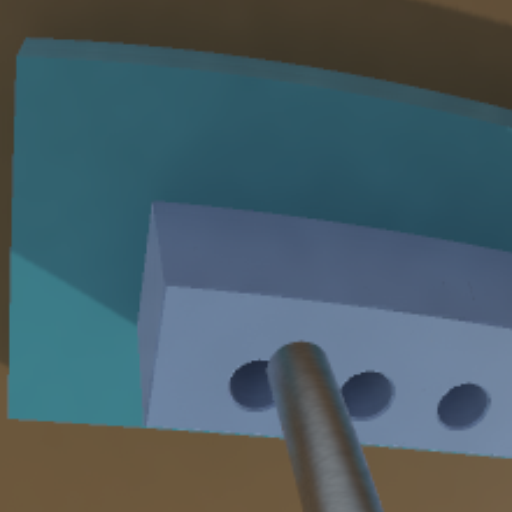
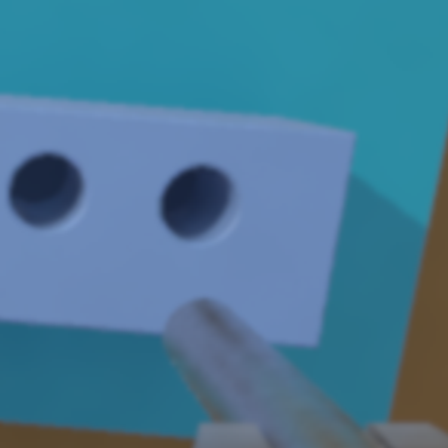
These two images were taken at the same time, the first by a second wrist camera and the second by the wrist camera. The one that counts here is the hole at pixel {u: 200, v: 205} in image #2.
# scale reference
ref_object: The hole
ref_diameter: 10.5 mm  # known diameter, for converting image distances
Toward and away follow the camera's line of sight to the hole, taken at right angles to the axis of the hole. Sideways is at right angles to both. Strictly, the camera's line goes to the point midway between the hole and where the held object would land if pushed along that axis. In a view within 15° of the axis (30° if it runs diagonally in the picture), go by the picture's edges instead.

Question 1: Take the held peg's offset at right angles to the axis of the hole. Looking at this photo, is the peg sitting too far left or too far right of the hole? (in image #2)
It's sitting too far left.
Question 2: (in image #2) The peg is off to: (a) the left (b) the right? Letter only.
a
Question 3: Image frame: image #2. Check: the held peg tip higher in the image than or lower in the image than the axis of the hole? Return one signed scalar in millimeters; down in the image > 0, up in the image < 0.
14.3
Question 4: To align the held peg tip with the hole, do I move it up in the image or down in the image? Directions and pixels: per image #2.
up
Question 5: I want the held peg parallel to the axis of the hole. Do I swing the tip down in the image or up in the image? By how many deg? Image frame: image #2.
1 degree up
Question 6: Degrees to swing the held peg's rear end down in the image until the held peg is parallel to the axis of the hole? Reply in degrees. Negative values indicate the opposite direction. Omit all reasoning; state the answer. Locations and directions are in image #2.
1
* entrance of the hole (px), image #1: x=258, y=386
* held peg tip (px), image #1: x=298, y=368
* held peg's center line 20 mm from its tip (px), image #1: x=325, y=453
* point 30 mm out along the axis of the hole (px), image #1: x=287, y=501
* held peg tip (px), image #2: x=202, y=336
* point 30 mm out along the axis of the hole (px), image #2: x=260, y=244
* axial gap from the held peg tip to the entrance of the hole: 15.5 mm
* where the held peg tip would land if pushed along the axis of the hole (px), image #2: x=177, y=306
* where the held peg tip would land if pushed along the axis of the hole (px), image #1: x=280, y=317
